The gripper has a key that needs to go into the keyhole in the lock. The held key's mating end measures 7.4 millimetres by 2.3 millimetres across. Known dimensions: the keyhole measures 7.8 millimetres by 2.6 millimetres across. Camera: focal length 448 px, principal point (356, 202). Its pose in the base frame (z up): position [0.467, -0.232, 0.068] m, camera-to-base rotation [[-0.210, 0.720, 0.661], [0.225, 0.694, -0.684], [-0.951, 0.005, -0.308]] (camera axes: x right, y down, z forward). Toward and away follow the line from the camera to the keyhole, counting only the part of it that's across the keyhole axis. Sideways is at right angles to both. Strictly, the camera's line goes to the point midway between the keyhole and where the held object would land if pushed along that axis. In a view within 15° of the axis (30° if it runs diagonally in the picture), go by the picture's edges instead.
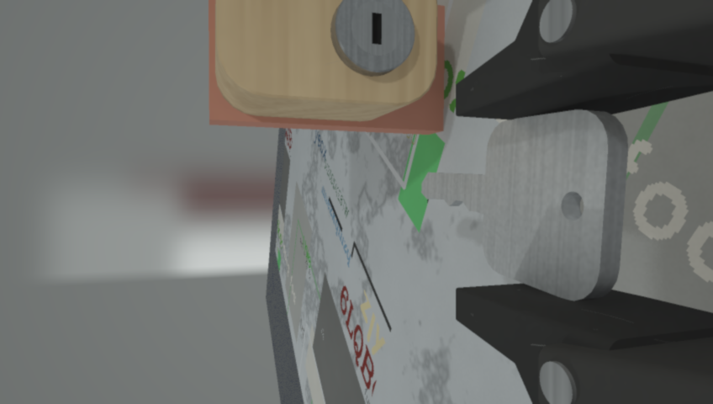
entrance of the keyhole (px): (376, 28)
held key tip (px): (425, 187)
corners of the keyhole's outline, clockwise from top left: (372, 12), (381, 13), (381, 44), (371, 43)
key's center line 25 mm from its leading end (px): (487, 195)
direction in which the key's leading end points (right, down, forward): [-0.31, -0.08, 0.95]
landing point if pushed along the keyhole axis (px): (405, 187)
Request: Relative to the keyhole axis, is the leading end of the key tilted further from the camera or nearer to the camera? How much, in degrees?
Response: 1° further
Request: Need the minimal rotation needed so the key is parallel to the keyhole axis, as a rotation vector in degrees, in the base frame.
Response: [0, 0, 3]
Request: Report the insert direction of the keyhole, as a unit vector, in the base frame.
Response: [0.67, -0.74, 0.00]
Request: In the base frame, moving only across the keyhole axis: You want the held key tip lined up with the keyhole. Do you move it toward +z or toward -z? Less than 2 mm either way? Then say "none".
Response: +z
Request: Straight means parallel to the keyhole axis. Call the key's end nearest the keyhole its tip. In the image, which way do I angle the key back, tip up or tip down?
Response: Tip down
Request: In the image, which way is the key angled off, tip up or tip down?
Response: Tip up
